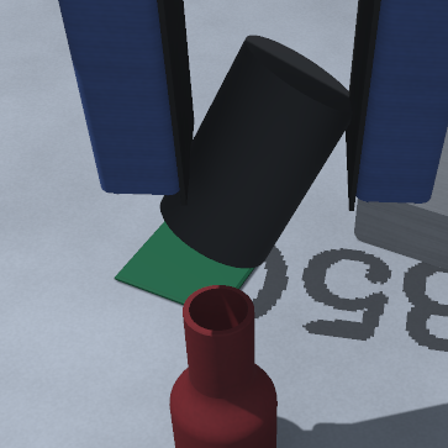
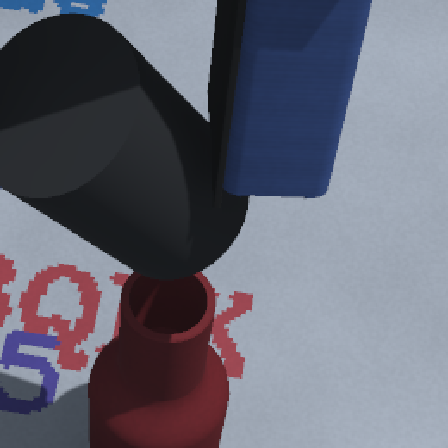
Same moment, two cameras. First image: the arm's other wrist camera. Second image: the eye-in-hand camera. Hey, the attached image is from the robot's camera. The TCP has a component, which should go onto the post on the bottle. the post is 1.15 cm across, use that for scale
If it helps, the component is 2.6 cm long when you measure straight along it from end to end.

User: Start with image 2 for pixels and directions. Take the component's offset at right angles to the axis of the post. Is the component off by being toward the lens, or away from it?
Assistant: Away from the lens, 1.4 mm.
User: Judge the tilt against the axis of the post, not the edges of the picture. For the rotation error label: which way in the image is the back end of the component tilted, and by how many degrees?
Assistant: Left, 26.4°
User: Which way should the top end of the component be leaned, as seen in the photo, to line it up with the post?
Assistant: Right
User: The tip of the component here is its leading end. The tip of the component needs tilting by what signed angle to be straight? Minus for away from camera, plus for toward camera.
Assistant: +17.1°
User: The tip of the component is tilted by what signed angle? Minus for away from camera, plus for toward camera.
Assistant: -17.1°
